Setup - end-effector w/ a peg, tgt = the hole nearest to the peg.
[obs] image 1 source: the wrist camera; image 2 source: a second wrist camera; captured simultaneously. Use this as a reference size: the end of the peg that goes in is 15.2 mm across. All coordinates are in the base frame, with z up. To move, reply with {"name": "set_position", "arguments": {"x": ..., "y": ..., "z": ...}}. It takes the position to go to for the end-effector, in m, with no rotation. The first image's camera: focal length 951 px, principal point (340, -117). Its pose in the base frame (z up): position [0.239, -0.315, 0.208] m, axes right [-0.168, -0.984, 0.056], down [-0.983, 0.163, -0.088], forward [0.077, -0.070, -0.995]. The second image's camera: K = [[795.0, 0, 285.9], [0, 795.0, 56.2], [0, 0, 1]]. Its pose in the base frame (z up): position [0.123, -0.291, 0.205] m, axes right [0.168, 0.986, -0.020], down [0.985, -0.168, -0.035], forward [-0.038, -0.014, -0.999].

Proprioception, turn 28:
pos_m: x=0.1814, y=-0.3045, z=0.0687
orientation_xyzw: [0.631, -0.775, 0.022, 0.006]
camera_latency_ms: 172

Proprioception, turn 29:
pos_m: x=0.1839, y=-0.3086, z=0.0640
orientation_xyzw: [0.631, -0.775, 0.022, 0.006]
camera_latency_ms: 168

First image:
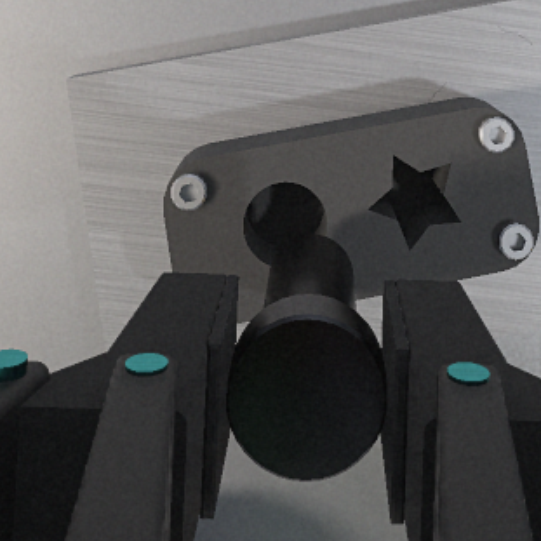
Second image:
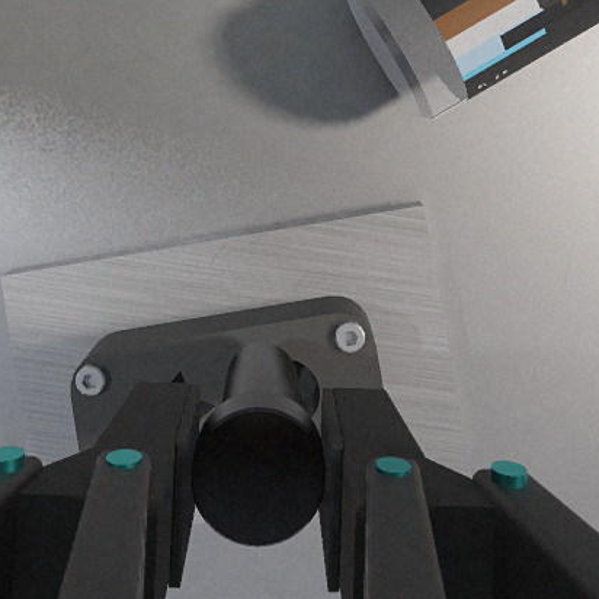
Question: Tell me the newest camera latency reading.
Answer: 168 ms
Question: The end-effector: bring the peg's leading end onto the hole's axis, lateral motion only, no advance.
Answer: {"name": "set_position", "arguments": {"x": 0.1914, "y": -0.3051, "z": 0.0640}}
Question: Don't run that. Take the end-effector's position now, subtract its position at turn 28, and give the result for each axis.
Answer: x=0.0025, y=-0.0041, z=-0.0047
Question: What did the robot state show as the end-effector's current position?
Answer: x=0.1839, y=-0.3086, z=0.0640
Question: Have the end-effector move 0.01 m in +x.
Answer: {"name": "set_position", "arguments": {"x": 0.1939, "y": -0.3086, "z": 0.0640}}
